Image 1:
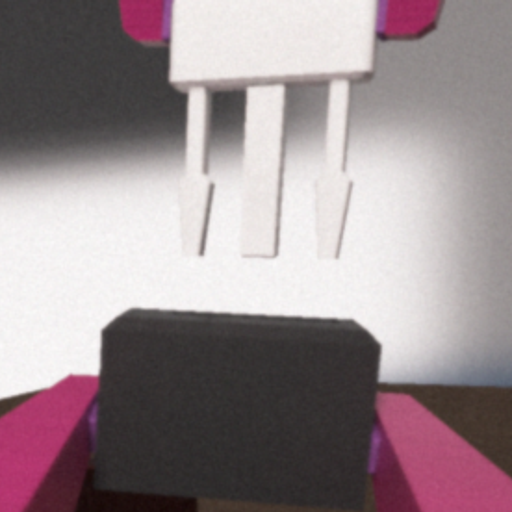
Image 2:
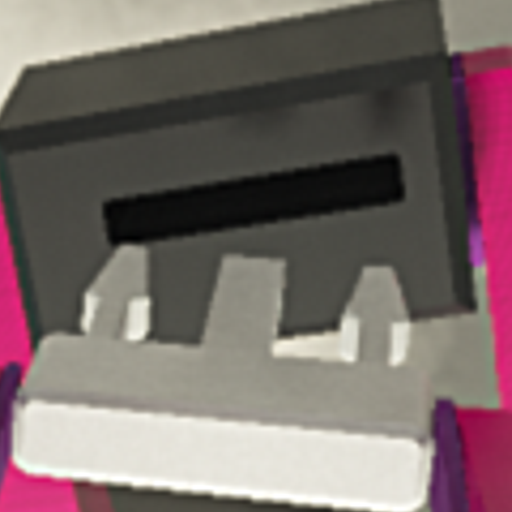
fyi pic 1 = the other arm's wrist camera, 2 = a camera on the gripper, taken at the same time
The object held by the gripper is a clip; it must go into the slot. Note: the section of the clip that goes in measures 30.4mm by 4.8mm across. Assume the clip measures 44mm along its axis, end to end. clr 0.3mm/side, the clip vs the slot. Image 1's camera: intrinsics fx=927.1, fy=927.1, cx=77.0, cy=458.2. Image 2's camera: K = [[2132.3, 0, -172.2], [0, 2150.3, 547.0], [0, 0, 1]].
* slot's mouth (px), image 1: (254, 317)
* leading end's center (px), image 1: (259, 258)
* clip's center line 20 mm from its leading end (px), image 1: (265, 140)
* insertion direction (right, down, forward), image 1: [-0.04, 0.97, 0.24]
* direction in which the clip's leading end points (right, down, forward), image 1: [-0.01, 0.97, 0.23]
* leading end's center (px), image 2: (252, 279)
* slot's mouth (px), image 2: (250, 201)
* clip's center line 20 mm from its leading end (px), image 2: (237, 351)
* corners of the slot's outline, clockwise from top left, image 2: (99, 200), (400, 151), (406, 202), (108, 249)
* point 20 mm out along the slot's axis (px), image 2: (241, 264)
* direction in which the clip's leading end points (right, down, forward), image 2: [0.24, -0.44, 0.87]
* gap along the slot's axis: 11 mm
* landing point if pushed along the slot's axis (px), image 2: (257, 245)
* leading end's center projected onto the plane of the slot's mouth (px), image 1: (254, 319)
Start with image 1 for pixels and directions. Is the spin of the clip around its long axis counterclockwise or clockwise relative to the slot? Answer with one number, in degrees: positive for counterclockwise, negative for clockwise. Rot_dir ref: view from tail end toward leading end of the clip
-14
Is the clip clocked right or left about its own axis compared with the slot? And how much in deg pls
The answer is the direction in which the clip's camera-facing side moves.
14° left
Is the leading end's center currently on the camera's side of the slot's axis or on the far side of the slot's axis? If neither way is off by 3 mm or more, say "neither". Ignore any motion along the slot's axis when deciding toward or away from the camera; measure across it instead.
camera's side
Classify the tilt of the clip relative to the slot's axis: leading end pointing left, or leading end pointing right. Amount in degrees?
1° right
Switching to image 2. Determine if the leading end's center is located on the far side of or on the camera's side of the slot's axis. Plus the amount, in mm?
5 mm to the far side
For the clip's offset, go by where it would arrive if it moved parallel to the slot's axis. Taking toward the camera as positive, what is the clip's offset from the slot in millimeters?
-5 mm
